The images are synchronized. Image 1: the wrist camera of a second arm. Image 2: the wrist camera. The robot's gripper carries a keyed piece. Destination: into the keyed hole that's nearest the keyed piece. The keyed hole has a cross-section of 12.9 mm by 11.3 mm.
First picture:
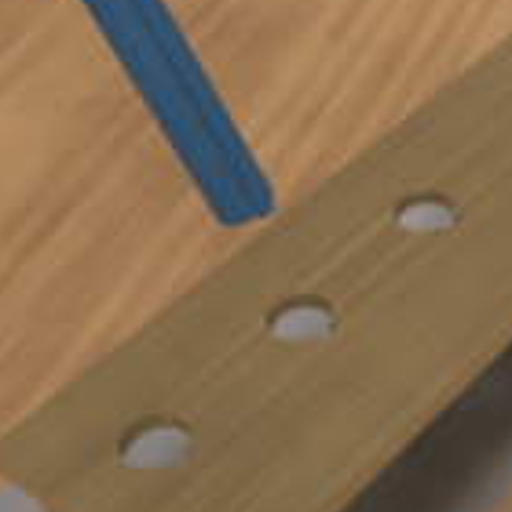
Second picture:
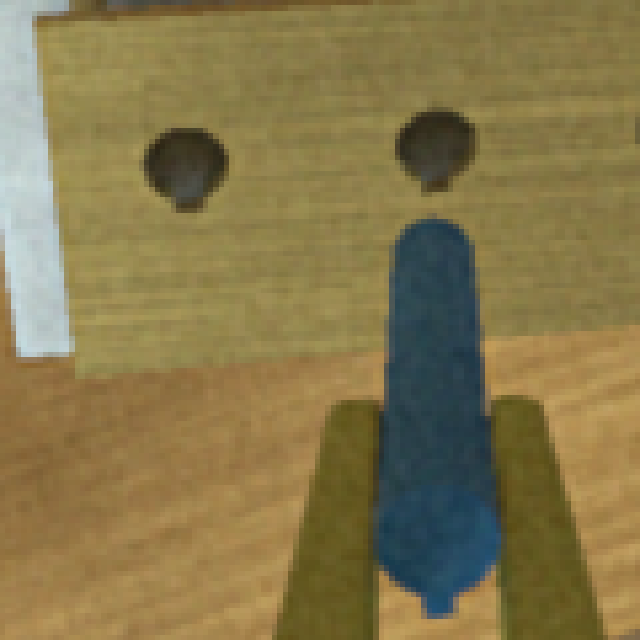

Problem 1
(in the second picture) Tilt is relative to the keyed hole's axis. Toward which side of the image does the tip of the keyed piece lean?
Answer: Right
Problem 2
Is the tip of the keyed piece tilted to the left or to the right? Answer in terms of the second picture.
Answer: The tip is tilted to the right.
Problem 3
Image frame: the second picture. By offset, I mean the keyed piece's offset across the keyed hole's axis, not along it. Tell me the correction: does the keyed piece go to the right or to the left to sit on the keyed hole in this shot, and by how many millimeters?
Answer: To the right, 4.2 millimeters
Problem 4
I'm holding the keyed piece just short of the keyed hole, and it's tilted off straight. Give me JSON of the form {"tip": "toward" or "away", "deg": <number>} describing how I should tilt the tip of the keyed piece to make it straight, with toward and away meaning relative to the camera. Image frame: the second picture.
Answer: {"tip": "toward", "deg": 14.6}
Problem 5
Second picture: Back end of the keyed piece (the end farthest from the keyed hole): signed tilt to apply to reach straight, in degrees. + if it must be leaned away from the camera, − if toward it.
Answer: 14.6°
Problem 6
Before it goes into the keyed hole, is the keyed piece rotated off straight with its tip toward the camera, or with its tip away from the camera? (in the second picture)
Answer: It's rotated with its tip away from the camera.
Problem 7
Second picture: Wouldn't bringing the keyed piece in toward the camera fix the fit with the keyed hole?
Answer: No
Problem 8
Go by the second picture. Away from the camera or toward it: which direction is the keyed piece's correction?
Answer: Away from the camera.
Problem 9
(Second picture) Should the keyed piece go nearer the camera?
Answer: No
